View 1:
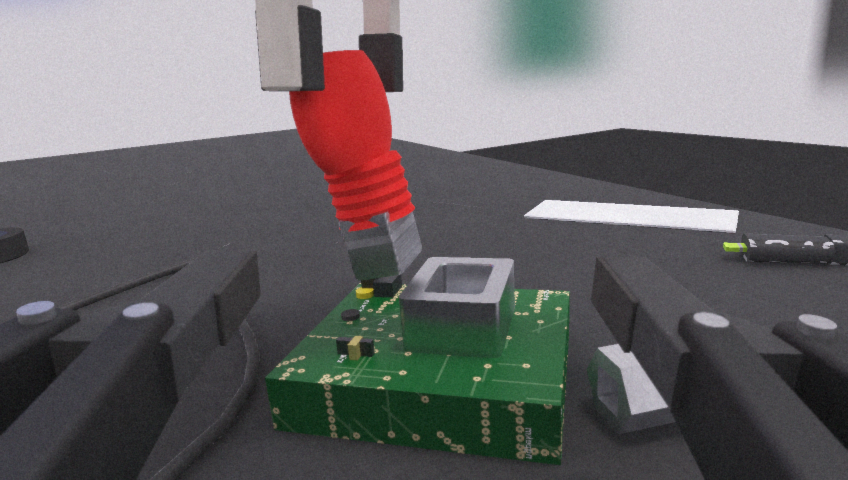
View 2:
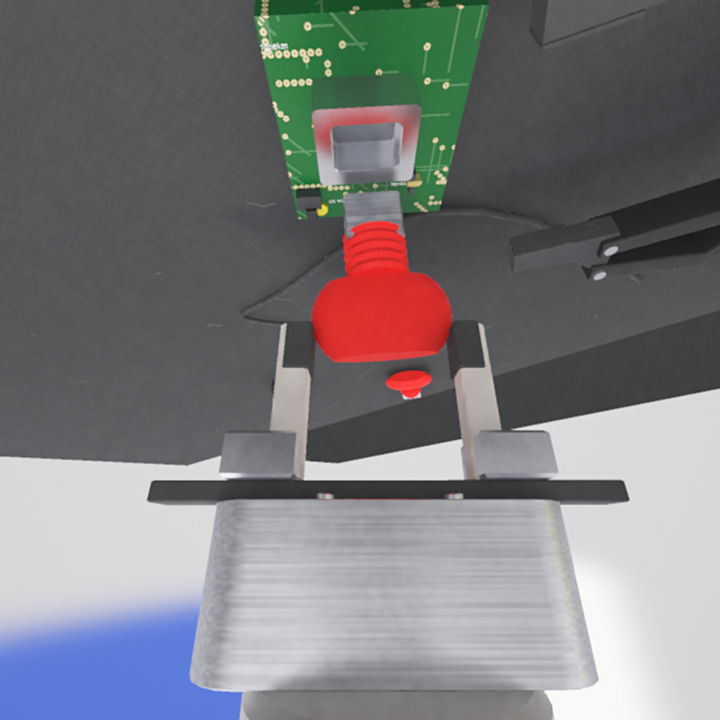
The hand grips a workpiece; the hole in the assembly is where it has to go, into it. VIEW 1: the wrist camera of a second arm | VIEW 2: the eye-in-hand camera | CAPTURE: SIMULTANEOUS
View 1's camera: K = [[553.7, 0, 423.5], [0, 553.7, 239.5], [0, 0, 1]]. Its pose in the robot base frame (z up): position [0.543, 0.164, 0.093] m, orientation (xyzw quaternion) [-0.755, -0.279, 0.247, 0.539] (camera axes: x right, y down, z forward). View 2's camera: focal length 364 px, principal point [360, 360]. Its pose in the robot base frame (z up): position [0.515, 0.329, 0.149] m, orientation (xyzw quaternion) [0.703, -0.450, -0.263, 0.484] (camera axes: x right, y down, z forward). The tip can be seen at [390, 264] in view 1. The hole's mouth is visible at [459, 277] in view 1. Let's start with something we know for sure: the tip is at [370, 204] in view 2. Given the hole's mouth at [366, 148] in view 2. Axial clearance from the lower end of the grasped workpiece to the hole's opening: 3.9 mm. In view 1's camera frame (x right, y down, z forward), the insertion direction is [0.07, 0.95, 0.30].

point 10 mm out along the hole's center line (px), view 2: [368, 169]
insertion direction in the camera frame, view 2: [-0.07, -0.92, 0.39]
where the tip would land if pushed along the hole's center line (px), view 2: [369, 197]

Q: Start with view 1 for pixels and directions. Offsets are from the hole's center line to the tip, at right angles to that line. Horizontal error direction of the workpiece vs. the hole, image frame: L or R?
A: L

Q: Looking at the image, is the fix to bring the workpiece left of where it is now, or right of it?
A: The fix is to bring it right.
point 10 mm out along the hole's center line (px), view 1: [458, 245]
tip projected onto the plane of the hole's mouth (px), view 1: [392, 276]
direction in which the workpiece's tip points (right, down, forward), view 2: [-0.08, -0.97, 0.22]
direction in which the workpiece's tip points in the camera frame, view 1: [0.25, 0.93, 0.26]

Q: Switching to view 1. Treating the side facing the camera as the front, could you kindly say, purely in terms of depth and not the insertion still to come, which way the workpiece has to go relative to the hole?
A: Toward the front

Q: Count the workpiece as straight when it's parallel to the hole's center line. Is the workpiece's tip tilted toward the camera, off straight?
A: Yes.
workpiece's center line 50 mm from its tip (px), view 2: [382, 324]

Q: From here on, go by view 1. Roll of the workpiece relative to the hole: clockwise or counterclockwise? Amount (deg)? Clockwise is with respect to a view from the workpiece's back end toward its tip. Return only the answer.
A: clockwise, 1°

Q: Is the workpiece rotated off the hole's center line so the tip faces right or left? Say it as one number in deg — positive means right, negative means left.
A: 10

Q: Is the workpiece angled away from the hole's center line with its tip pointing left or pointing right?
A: right

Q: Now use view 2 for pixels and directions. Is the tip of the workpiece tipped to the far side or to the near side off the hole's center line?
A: near side

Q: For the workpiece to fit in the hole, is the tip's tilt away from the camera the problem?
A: No
